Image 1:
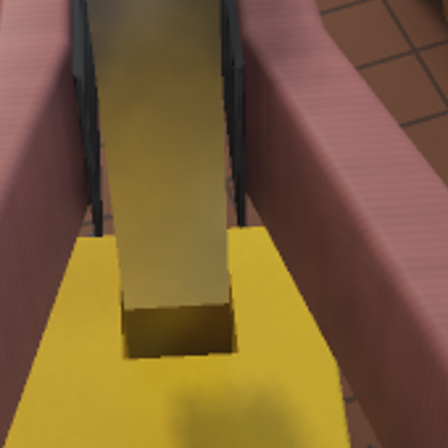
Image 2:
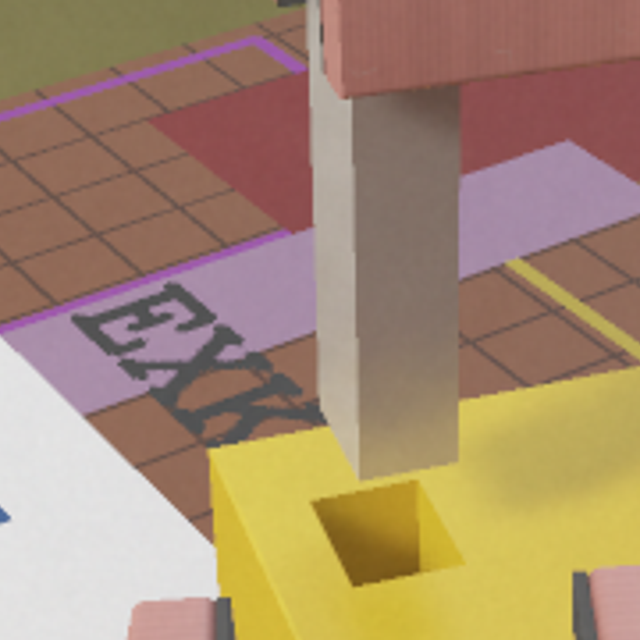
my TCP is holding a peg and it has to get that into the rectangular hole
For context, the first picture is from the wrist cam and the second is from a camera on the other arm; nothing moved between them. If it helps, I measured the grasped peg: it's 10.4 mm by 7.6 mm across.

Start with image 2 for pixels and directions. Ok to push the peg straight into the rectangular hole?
Yes. It's lined up and straight, so push it straight in.
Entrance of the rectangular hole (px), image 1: (177, 316)
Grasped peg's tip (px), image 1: (174, 271)
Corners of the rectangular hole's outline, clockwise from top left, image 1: (119, 280), (230, 273), (238, 353), (123, 359)
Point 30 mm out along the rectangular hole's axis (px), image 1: (164, 144)
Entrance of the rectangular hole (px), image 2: (386, 531)
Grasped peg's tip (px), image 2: (387, 434)
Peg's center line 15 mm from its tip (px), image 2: (385, 261)
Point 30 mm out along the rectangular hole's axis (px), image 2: (378, 187)
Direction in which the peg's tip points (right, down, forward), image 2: [0.04, 0.82, 0.57]
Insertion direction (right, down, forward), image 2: [0.05, 0.82, 0.57]
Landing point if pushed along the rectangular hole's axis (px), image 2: (389, 531)
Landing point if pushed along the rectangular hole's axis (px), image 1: (177, 318)

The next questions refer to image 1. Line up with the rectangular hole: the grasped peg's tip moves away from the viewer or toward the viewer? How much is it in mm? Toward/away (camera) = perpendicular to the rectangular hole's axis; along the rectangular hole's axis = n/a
Away, 0.3 mm
